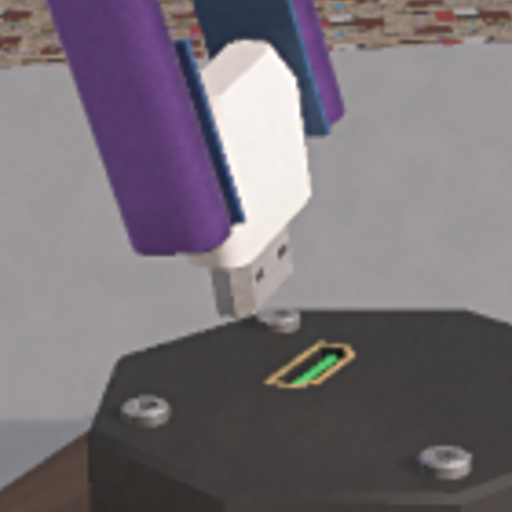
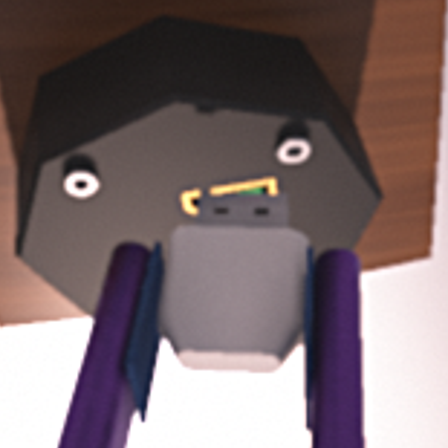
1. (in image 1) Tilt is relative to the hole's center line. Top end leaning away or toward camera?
toward

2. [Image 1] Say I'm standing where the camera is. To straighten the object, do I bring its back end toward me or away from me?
Away

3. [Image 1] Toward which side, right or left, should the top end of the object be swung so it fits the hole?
right

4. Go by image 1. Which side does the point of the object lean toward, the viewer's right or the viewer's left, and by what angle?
The viewer's right, 7°

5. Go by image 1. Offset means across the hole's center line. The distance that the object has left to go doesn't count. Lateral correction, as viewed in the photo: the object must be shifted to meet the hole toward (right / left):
Right

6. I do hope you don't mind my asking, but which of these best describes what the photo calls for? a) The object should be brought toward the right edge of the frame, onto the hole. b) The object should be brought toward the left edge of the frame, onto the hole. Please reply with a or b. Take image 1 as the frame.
a

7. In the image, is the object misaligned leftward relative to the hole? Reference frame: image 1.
Yes

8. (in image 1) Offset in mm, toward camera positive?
-5.5 mm

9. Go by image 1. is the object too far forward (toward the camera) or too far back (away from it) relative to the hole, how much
too far back, 5.5 mm

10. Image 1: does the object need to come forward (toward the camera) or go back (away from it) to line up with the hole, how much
forward, 5.5 mm
